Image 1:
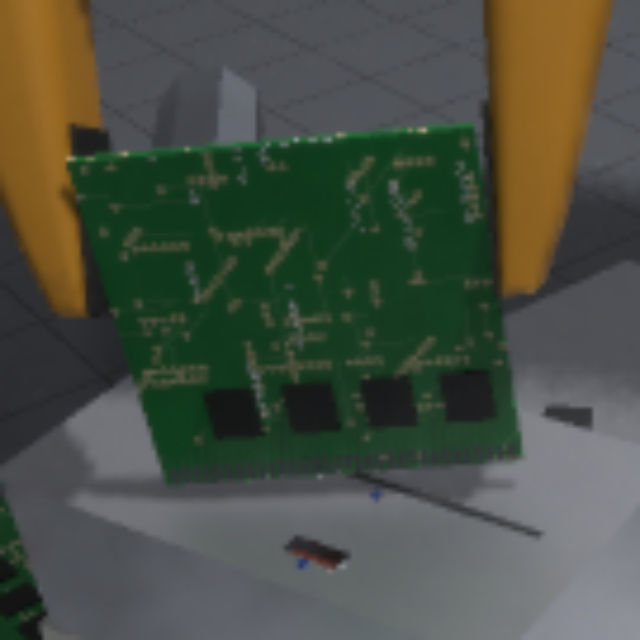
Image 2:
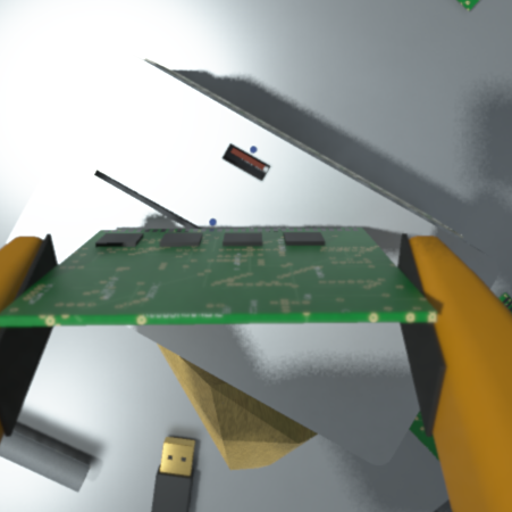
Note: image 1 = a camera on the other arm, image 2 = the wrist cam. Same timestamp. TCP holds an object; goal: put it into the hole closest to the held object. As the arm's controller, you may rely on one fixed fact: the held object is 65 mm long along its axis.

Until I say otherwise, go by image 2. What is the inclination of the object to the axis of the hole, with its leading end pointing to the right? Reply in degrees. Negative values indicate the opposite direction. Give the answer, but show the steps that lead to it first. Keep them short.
Leading end at (232, 231)
50 mm back along its center line: (223, 290)
If it were straight, that would be at (210, 283)
The difference has a component of 12.5 px to the right
At about 5.75 px/mm, that's 12.5 / 5.75 = 2.2 mm
Its tail end leans asin(2.2 / 50) = 3° that way, so its leading end points to the left
So: -3
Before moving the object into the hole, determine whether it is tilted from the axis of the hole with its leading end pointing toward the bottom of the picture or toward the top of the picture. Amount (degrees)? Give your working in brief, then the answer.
Leading end at (232, 231)
50 mm back along its center line: (223, 290)
If it were straight, that would be at (210, 283)
The difference has a component of 7.4 px toward the bottom of the picture
At about 5.72 px/mm, that's 7.4 / 5.72 = 1.3 mm
Its tail end leans asin(1.3 / 50) = 1° that way, so its leading end points toward the top of the picture
So: 1° up
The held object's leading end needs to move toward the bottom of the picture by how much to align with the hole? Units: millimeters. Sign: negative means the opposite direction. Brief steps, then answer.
Leading end at (232, 231), hole at (205, 234)
Gap along the axis ≈ 4.7 mm
Pushed straight in, it lands at (233, 228)
Its miss has a component of 6.3 px toward the top of the picture
Scale that way ≈ 3.81 px/mm
Offset = 6.3 / 3.81 = 1.7 mm
So: 1.7
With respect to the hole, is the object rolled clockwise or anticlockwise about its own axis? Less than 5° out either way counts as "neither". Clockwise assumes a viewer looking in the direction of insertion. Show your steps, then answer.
Across its leading end, its midline runs from (105, 232) to (357, 230)
Matched to the hole, that would run from (121, 170) to (340, 291)
So it's rolled about 29° anticlockwise
So: anticlockwise
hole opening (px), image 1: (388, 485)
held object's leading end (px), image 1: (344, 471)
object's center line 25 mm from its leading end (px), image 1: (317, 354)
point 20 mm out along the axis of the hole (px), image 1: (373, 395)
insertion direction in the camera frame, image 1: [0.05, 0.80, 0.60]
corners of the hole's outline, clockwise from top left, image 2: (99, 170), (315, 291), (311, 298), (95, 176)
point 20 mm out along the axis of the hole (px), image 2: (195, 250)
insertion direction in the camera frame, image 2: [0.01, -0.04, 1.00]
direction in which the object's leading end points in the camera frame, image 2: [-0.03, -0.06, 1.00]
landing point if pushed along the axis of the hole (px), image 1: (348, 492)
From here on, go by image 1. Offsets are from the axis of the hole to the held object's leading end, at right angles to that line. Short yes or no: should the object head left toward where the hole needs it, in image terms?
No
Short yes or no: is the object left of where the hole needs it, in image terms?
Yes
